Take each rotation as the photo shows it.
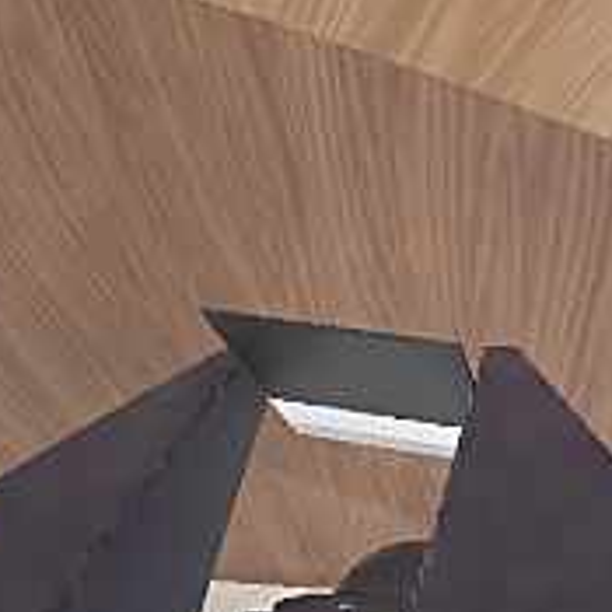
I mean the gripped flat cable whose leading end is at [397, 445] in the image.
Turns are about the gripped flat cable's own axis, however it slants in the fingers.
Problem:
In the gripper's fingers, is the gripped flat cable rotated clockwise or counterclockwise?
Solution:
Clockwise

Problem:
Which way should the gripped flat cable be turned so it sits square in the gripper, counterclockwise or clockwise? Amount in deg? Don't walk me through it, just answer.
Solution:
Counterclockwise, 9°

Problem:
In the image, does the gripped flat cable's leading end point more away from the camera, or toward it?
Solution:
Away
